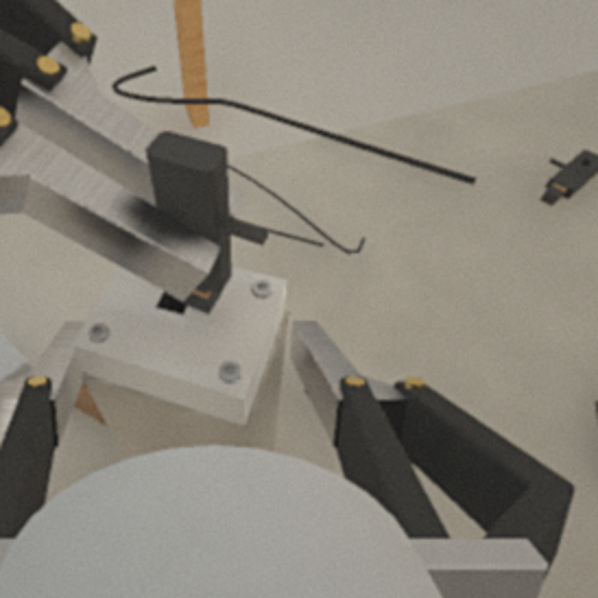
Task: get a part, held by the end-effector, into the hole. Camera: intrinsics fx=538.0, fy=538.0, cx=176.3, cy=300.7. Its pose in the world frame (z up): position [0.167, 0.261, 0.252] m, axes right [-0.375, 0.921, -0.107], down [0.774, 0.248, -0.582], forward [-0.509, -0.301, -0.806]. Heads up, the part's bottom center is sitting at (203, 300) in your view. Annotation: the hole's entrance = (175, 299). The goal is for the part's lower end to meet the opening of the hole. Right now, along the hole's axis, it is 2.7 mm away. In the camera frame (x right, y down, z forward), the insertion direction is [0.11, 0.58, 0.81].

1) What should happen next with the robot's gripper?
Turn the part 7° counterclockwise, as seen from its top. Move the part 8 mm left and 4 mm away from the camera. Then push it straight in.

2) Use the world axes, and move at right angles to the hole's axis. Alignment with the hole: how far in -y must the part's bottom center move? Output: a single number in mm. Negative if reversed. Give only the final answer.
+8

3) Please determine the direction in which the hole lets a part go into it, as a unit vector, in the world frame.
[0.00, 0.00, -1.00]

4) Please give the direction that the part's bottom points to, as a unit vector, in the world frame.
[0.00, 0.00, -1.00]

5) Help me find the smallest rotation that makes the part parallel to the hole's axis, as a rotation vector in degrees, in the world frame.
[0, 0, 0]

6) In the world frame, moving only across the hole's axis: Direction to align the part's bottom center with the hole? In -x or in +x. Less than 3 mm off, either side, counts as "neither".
neither

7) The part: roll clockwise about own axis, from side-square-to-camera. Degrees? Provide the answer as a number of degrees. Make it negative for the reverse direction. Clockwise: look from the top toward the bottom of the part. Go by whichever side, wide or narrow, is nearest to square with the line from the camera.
+33

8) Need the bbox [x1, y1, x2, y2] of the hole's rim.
[155, 284, 194, 315]

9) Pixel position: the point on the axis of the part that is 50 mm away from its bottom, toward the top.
(186, 150)

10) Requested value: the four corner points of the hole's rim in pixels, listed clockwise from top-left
(166, 284), (194, 291), (183, 315), (155, 307)

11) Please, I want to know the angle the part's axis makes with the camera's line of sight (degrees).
36°

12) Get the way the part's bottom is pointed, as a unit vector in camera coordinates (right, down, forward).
[0.11, 0.58, 0.81]

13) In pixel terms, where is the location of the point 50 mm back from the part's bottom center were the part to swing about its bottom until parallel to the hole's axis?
(186, 150)

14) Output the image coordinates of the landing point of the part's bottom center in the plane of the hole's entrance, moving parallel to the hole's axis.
(203, 305)

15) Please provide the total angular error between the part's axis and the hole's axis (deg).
0°
